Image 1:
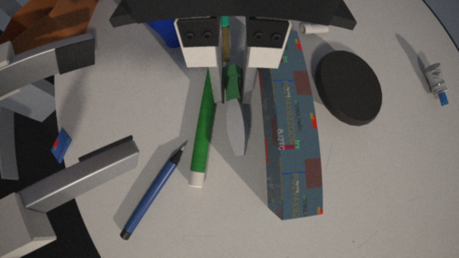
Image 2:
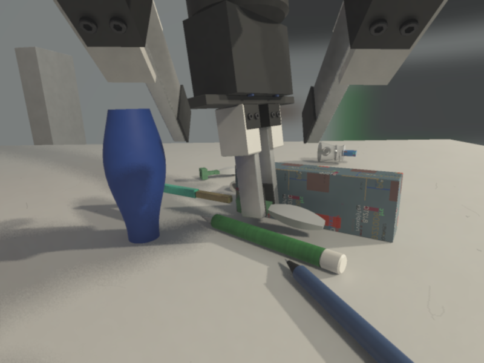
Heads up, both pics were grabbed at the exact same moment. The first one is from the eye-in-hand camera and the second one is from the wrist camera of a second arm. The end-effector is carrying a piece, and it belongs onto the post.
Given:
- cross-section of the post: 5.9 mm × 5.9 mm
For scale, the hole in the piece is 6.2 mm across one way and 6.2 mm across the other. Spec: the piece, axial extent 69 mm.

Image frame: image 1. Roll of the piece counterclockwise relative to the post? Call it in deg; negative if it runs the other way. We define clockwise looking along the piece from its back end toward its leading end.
25
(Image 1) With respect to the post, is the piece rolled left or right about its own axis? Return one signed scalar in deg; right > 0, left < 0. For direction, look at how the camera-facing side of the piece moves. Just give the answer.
-25
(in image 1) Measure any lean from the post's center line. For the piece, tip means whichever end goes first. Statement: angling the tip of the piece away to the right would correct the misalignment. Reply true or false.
true
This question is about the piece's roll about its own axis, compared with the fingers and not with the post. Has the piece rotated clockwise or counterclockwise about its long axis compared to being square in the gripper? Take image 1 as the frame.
Counterclockwise
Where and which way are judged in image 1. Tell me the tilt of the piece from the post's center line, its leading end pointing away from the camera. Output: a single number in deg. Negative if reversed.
-9
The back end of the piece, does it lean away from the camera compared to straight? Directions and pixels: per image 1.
Yes
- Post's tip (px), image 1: x=226, y=61
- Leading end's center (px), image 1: x=230, y=68
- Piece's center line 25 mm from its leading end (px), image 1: x=234, y=98
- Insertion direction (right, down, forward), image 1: [-0.04, -0.97, 0.22]
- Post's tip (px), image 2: x=231, y=199
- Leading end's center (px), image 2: x=240, y=200
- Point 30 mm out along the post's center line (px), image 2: x=263, y=205
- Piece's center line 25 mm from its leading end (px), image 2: x=268, y=208
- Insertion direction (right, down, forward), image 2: [-0.84, -0.11, 0.53]
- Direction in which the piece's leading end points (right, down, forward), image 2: [-0.87, -0.24, 0.43]
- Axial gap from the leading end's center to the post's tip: 7 mm
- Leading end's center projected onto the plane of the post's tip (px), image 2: x=233, y=198
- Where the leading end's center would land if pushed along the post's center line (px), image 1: x=229, y=60
